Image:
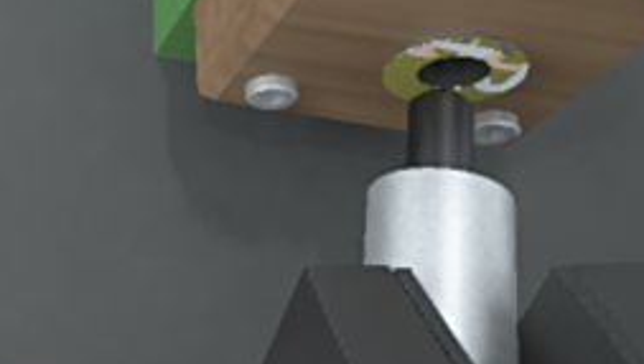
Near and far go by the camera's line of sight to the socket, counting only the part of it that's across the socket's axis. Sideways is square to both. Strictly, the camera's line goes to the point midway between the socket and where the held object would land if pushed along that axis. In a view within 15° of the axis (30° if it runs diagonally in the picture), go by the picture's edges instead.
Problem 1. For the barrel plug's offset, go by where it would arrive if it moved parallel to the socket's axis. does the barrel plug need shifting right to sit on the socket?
yes

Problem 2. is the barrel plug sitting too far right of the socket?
no

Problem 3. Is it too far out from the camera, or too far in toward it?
Too far out from the camera, 2 mm.

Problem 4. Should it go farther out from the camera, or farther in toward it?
Farther in toward the camera, 2 mm.

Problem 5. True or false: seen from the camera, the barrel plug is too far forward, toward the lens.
False

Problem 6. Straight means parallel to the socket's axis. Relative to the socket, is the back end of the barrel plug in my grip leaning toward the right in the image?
No
